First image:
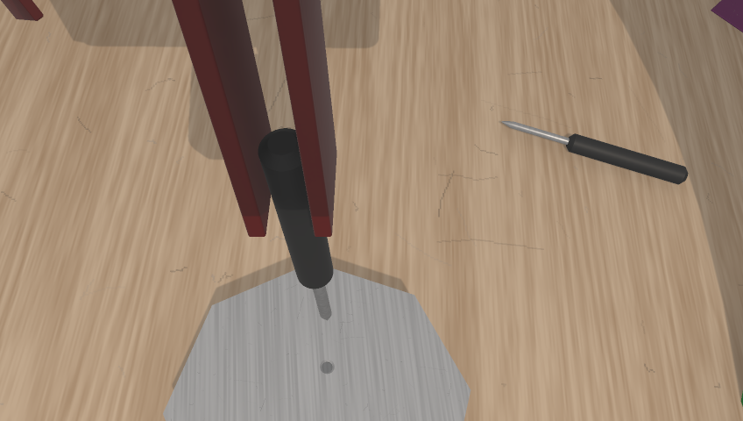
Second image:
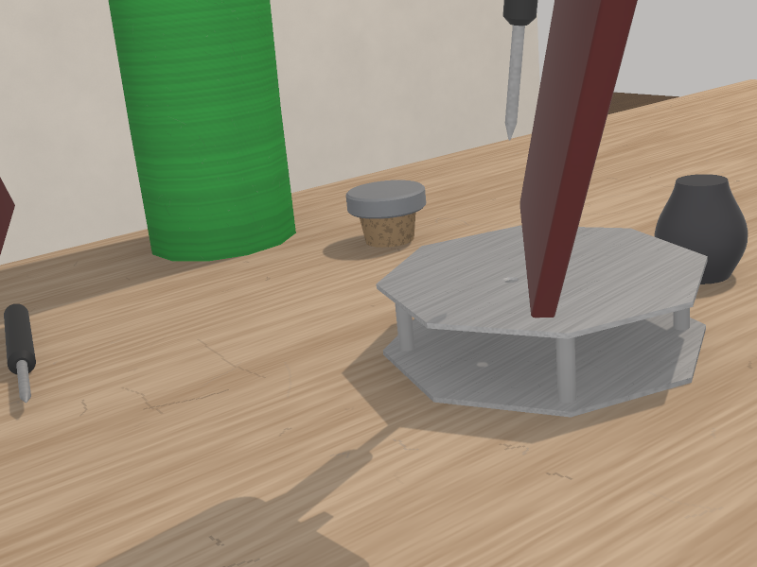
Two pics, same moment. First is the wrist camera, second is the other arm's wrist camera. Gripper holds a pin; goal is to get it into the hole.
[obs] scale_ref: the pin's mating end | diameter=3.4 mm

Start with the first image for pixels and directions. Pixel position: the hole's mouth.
(327, 366)
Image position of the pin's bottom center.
(327, 319)
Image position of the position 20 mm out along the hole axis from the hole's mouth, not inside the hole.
(331, 347)
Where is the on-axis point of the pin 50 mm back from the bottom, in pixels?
(307, 244)
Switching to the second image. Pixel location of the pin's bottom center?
(509, 140)
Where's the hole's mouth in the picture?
(510, 279)
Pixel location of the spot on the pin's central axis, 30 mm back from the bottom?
(518, 33)
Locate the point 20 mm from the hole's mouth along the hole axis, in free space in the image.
(507, 216)
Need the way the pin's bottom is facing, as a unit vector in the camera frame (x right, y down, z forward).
[-0.02, 0.90, 0.43]
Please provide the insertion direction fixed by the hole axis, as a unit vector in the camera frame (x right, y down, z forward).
[0.10, 0.94, 0.33]
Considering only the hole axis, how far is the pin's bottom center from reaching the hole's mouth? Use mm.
43.3 mm
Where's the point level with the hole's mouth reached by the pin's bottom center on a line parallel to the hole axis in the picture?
(516, 282)
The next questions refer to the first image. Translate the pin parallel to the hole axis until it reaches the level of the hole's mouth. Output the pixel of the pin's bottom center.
(318, 365)
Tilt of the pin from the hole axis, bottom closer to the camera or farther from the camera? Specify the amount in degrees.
Farther, 3°
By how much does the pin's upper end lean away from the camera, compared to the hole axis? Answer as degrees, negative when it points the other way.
-3
